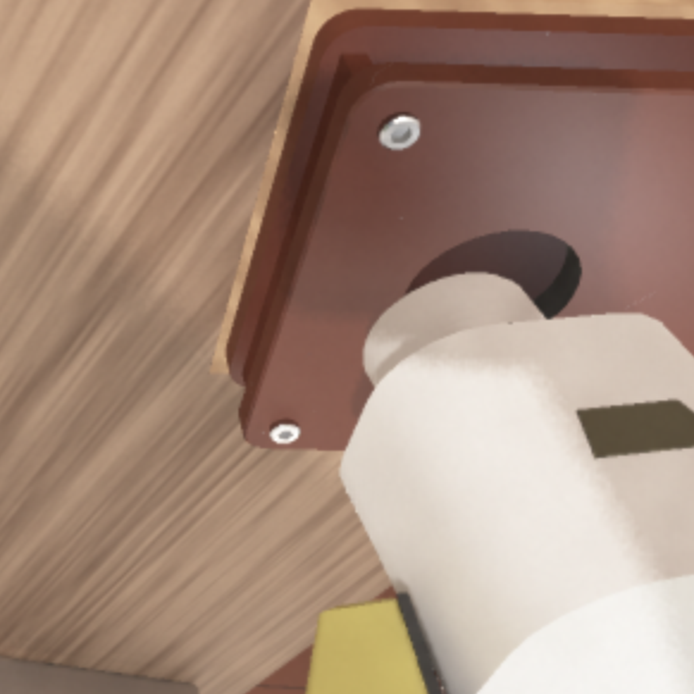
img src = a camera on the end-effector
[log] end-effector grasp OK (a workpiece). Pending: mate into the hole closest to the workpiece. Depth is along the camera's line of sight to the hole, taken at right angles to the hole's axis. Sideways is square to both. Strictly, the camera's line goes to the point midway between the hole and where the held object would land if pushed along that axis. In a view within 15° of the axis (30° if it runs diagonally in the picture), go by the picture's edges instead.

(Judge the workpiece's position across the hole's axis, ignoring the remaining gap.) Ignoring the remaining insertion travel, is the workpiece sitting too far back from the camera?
No.
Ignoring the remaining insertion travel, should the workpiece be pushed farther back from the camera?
Yes.
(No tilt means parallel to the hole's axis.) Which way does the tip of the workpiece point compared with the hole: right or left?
Left
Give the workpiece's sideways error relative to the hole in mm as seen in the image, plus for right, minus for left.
-6 mm
